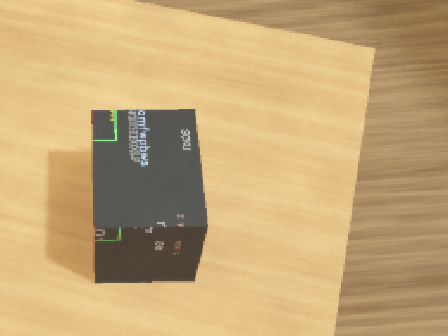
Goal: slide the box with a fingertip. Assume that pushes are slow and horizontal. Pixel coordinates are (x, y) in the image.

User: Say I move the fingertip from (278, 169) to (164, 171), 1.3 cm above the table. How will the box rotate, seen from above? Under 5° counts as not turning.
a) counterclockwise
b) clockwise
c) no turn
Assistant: a
